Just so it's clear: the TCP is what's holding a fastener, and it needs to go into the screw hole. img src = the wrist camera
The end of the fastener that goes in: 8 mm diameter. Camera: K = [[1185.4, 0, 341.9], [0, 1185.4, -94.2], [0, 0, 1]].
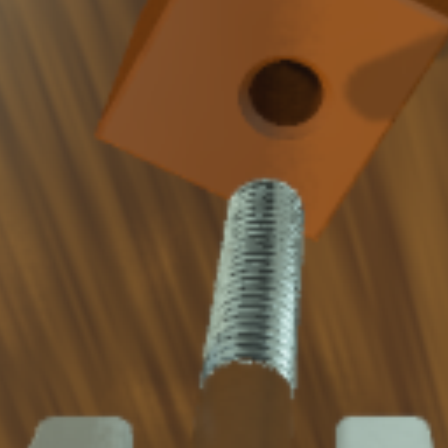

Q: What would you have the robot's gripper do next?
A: Move the fastener 1.0 mm right and 4.8 mm toward the camera. Then push it straight in.
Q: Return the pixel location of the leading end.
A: (266, 209)
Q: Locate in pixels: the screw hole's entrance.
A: (285, 98)
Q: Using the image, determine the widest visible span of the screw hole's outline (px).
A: 75 px
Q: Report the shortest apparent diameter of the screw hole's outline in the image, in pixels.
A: 66 px
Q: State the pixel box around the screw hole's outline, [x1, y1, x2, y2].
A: [248, 64, 323, 131]
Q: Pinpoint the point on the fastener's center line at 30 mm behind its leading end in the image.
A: (243, 419)
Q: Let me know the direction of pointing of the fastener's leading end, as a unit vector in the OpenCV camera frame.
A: [0.00, -0.32, 0.95]
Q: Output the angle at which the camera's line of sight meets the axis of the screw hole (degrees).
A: 28°
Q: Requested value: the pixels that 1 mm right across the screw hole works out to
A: 8.7
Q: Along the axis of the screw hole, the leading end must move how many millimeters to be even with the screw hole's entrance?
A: 15.2 mm
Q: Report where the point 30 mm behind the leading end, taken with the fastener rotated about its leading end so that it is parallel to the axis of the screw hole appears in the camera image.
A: (246, 422)
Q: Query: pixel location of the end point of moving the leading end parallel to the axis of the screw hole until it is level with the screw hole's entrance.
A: (273, 134)
